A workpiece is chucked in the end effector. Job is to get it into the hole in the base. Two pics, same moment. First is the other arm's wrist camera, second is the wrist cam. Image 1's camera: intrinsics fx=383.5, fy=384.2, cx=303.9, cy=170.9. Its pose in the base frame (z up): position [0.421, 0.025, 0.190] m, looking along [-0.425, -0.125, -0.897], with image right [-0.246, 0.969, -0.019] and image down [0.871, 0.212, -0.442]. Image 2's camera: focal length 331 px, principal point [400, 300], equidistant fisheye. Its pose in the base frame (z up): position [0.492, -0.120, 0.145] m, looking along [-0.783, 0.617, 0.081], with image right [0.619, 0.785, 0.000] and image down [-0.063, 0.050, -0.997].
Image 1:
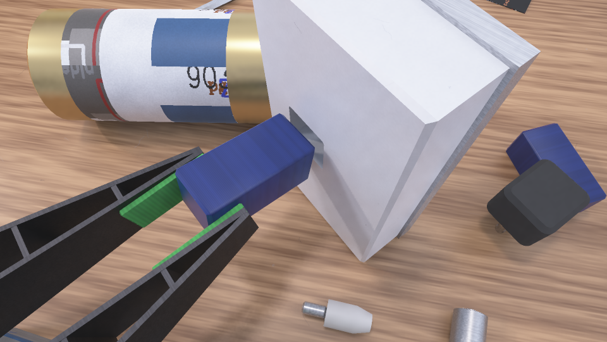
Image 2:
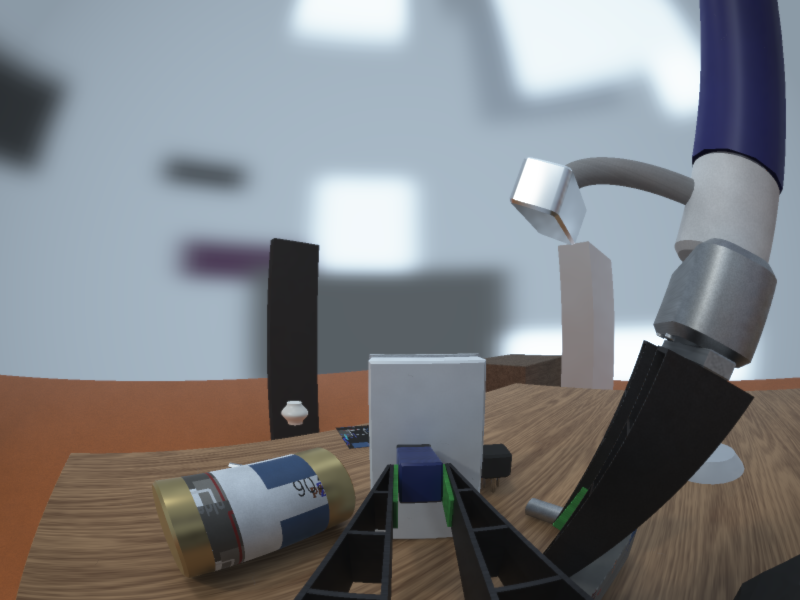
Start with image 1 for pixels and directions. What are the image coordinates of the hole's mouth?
[306, 138]
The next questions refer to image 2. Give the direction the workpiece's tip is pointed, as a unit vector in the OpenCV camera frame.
[-0.04, 0.26, 0.97]
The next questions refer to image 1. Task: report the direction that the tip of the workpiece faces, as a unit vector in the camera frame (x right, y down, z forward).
[0.76, -0.49, 0.43]
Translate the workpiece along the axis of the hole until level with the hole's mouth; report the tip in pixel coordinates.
[306, 138]
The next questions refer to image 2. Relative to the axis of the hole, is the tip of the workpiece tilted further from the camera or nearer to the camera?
further
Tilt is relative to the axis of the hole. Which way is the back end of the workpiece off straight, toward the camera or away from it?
Toward the camera, by 10°.
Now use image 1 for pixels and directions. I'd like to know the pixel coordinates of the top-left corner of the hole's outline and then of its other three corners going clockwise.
[288, 105], [324, 143], [322, 169], [291, 134]
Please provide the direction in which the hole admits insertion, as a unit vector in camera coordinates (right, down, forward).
[0.79, -0.55, 0.26]
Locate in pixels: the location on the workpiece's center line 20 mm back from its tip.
[253, 171]
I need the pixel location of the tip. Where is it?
[296, 145]
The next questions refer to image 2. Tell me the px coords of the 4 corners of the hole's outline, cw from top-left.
[396, 444], [431, 444], [430, 474], [396, 474]
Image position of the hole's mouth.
[413, 459]
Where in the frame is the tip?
[413, 463]
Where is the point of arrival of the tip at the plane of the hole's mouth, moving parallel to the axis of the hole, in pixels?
[413, 460]
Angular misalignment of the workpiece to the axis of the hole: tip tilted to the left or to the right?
left
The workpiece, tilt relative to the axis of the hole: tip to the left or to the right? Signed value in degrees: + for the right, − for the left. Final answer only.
-3
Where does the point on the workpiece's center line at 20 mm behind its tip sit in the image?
[416, 471]
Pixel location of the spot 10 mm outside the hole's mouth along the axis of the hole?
[414, 466]
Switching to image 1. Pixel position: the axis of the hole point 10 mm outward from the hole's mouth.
[285, 152]
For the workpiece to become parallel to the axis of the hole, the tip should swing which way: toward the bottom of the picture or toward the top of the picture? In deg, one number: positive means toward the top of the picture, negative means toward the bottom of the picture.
3
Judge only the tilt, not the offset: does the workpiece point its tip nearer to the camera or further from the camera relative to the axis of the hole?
further
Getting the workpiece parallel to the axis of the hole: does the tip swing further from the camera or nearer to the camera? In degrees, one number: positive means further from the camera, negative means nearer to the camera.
-10
